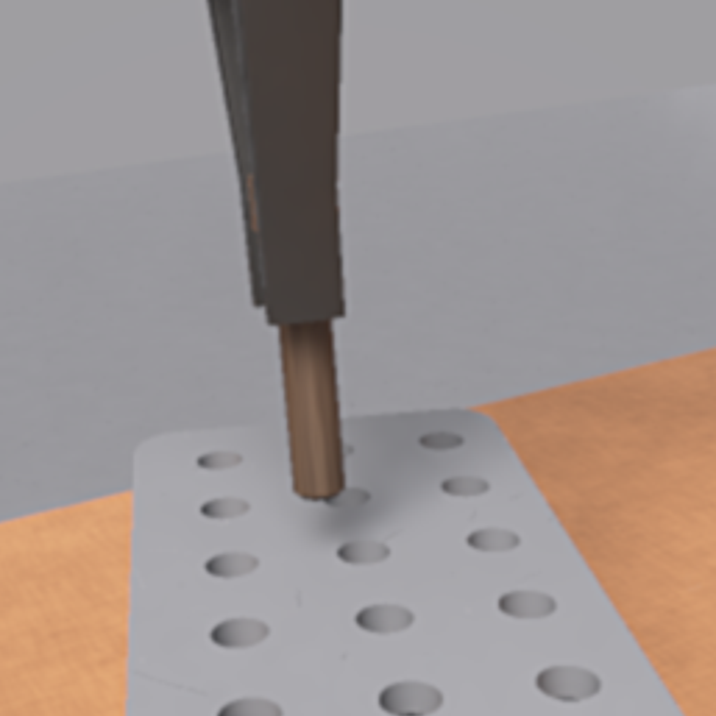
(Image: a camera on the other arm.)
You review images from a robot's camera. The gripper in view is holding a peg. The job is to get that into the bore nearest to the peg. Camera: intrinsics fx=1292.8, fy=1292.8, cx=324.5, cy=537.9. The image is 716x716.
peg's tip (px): (320, 494)
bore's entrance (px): (363, 552)
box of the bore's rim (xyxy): [337, 540, 390, 564]
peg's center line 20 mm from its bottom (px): (311, 398)
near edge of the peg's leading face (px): (319, 500)
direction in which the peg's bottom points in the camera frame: [0.08, 0.94, 0.34]
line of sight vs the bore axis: 62°
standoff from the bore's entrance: 14.3 mm
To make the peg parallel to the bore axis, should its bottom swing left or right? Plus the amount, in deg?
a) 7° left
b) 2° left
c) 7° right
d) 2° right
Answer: b
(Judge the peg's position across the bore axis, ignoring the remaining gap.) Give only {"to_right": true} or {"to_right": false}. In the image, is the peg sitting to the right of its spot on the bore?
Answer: {"to_right": false}
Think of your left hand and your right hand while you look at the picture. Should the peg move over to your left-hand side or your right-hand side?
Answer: It should move over to the right-hand side.
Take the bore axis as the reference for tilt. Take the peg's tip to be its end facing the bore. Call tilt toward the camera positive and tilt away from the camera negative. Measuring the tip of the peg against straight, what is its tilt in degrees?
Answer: +7°
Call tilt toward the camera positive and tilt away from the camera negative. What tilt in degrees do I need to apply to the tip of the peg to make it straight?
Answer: -7°
